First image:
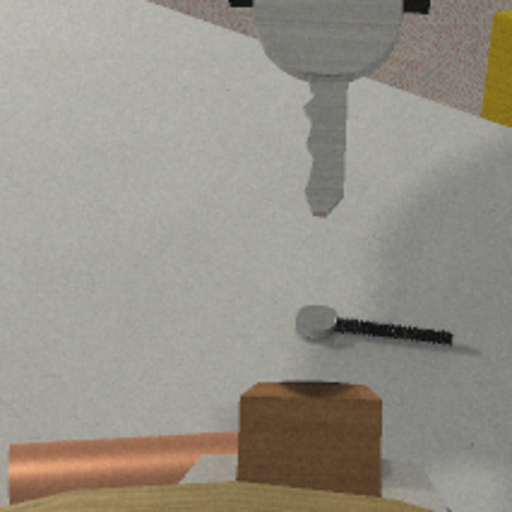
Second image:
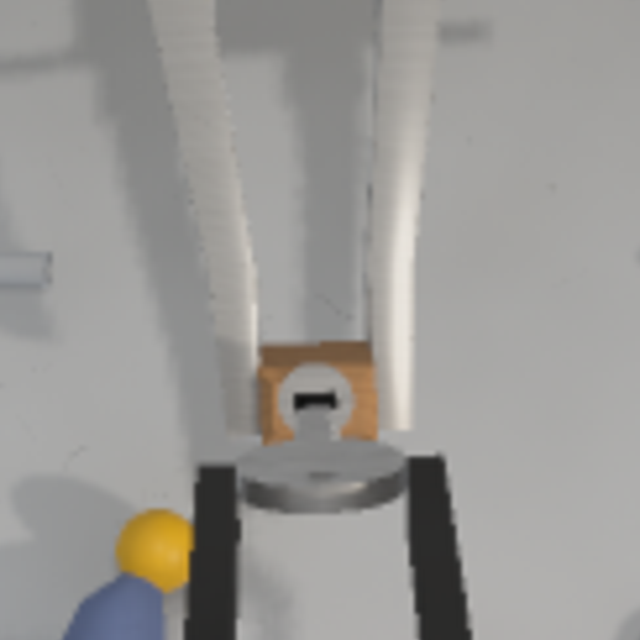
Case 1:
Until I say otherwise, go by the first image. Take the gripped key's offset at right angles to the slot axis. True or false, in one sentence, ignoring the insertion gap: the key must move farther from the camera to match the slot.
True, it must move farther from the camera.

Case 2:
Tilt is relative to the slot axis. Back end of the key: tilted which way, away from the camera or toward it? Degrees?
Away from the camera, 2.7°
